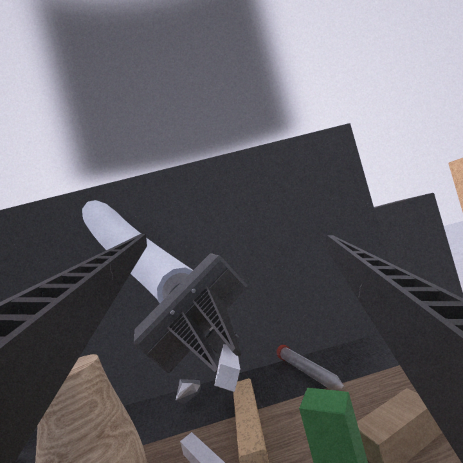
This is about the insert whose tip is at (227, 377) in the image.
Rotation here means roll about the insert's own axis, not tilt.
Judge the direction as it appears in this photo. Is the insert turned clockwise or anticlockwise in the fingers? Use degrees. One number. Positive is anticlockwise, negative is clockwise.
27
